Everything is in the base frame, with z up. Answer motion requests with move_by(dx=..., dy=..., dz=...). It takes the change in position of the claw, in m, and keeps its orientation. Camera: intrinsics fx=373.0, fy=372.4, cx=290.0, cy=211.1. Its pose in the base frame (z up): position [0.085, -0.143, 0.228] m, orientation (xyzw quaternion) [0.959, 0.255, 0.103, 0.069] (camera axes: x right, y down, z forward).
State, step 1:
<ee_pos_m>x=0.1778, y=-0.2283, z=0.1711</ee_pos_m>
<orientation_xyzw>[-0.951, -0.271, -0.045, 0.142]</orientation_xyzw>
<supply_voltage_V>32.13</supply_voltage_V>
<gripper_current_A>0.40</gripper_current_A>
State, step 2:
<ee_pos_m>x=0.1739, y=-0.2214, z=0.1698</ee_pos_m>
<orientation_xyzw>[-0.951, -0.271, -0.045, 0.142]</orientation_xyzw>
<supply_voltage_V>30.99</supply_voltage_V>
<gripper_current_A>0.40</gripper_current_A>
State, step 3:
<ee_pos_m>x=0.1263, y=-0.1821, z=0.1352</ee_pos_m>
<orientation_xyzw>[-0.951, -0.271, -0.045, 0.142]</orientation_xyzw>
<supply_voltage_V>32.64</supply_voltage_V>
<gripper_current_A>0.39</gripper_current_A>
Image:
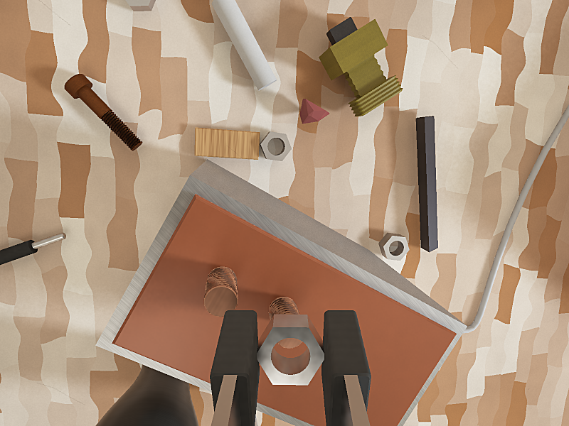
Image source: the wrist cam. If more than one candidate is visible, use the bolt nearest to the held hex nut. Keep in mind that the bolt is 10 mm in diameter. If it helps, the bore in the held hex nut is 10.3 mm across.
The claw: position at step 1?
x=0.1778, y=-0.2283, z=0.1711
